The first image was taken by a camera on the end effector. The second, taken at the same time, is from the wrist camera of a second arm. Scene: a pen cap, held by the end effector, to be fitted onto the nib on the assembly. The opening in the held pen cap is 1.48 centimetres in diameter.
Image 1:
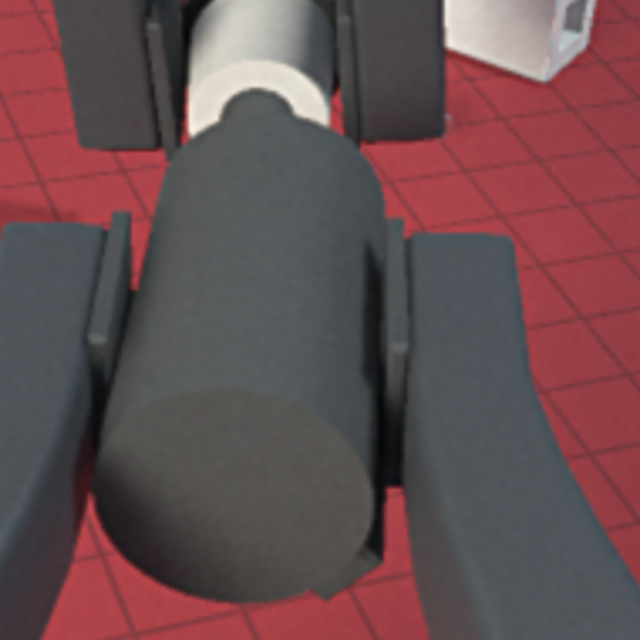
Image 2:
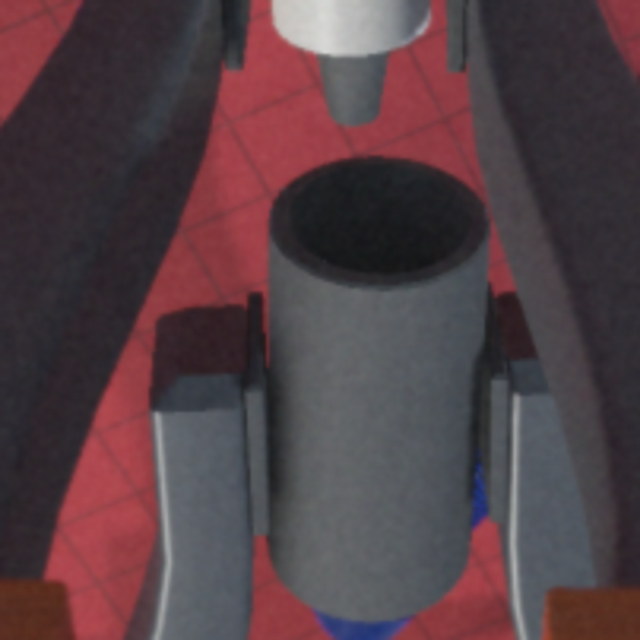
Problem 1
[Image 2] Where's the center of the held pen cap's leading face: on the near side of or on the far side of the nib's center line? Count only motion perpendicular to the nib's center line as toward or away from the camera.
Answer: Near side
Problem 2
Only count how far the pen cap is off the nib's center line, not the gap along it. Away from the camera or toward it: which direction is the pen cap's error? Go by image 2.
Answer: Toward the camera.
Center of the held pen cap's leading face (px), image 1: (271, 208)
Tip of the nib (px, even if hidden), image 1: (253, 175)
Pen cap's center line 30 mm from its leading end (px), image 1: (237, 454)
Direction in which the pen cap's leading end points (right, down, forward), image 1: [0.08, -0.52, 0.85]
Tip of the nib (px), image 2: (354, 112)
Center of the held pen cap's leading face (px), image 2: (379, 216)
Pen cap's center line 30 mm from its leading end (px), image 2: (370, 500)
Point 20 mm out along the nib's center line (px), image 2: (358, 313)
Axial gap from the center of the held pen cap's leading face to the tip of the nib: 8.6 mm
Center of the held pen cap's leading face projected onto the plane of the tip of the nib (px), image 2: (378, 127)
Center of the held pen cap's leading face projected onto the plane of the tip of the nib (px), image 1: (275, 152)
